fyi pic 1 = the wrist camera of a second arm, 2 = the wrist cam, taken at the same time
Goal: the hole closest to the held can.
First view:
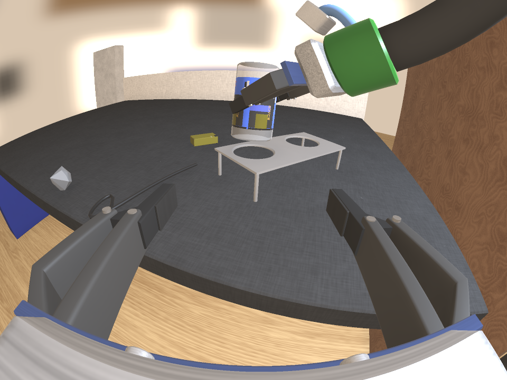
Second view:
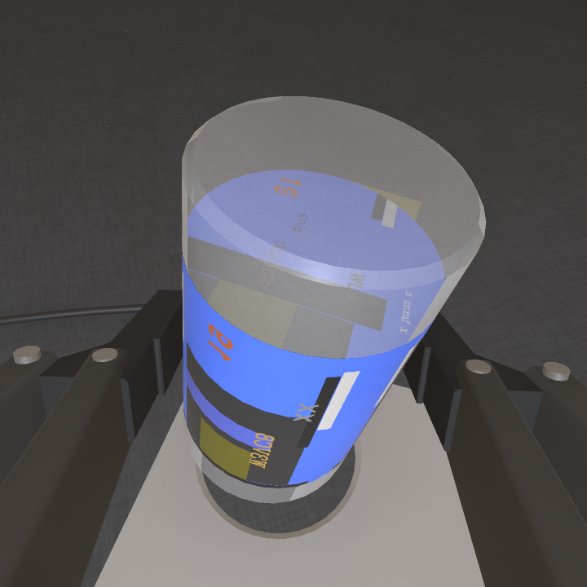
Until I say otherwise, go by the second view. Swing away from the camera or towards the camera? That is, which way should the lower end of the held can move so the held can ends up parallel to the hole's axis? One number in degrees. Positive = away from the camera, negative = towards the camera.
1.9

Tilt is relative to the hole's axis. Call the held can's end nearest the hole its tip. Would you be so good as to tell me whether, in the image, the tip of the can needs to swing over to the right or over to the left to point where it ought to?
It needs to swing 7.0° over to the right.

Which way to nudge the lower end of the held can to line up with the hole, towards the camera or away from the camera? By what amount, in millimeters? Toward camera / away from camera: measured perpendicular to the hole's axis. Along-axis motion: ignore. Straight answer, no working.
towards, 1.9 mm

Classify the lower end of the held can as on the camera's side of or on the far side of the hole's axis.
far side

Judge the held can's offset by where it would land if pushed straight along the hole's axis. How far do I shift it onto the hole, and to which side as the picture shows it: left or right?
4.3 mm to the right

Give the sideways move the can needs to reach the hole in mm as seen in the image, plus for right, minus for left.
+4.3 mm
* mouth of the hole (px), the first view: (253, 150)
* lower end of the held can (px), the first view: (251, 137)
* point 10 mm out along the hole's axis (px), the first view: (253, 144)
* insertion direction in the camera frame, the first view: [-0.05, 0.87, 0.49]
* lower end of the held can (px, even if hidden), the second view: (268, 418)
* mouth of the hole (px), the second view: (278, 447)
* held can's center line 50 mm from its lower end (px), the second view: (293, 331)
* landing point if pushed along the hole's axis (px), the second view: (267, 441)
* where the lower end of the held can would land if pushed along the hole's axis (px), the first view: (250, 151)

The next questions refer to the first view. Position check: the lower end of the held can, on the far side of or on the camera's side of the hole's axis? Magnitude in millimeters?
camera's side, 2.3 mm

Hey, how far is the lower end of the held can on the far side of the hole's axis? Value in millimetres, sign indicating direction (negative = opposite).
-2.3

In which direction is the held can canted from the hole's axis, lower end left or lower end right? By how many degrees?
left, 2.7 degrees

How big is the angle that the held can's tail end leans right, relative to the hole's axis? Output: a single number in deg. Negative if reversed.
2.7
